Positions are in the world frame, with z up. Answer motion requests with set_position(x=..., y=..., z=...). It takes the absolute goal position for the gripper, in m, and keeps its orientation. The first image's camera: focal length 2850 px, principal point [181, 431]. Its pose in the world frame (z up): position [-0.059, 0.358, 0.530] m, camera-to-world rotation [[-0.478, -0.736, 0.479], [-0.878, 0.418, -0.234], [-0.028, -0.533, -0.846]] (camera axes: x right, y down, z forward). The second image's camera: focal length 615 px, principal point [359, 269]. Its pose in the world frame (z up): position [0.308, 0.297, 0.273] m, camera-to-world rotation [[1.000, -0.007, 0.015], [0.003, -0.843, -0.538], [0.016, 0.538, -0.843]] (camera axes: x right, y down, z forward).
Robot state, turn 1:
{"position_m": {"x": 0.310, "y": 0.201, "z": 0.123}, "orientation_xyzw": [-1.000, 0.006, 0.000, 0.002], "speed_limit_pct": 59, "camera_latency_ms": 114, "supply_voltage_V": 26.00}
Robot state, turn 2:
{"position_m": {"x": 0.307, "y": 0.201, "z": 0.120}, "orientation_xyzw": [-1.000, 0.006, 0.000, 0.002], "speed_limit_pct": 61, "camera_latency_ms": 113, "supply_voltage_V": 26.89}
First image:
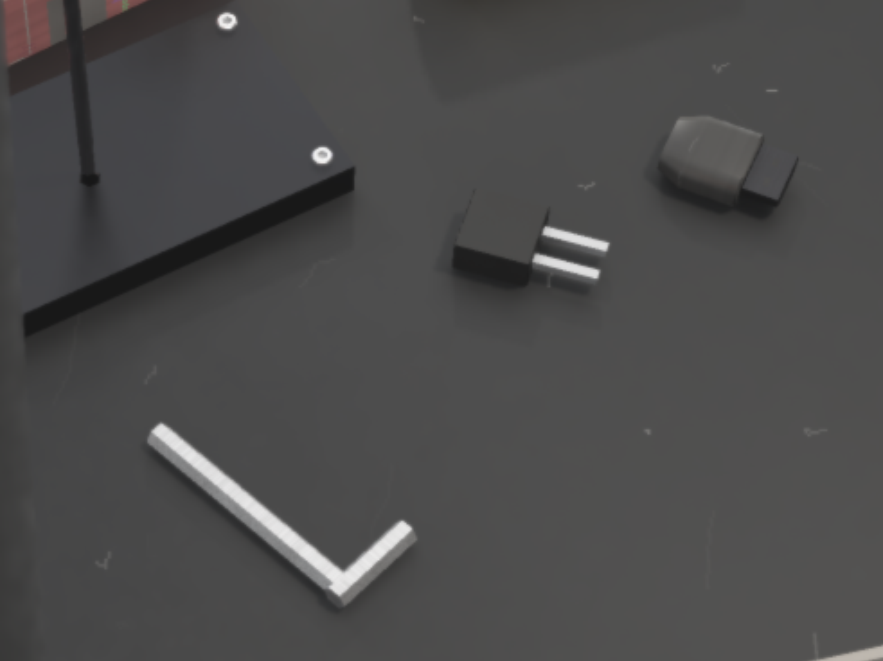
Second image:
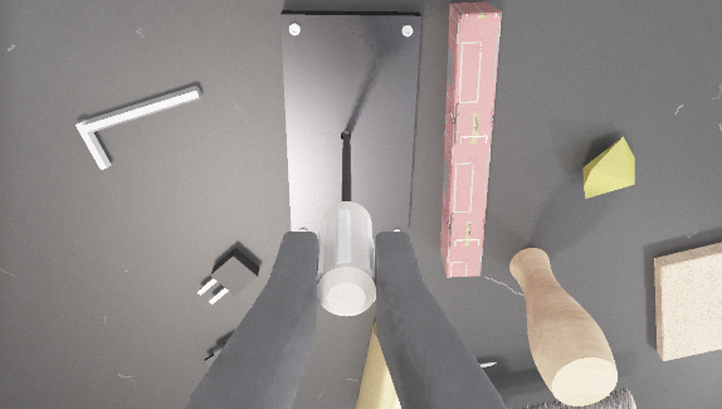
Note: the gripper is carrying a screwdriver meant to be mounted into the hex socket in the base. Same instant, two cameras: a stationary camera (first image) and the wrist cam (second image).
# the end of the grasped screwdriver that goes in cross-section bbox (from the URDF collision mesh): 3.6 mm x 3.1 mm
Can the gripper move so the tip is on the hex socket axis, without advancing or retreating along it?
set_position(x=0.307, y=0.201, z=0.120)
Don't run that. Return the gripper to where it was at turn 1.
set_position(x=0.310, y=0.201, z=0.123)
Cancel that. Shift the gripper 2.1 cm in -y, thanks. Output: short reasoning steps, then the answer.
Now at {"x": 0.307, "y": 0.201, "z": 0.120}
Move by {"x": 0.000, "y": -0.021, "z": 0.000}
x: 0.307 + 0.000 = 0.307
y: 0.201 - 0.021 = 0.180
z: 0.120 + 0.000 = 0.120
Final answer: set_position(x=0.307, y=0.180, z=0.120)
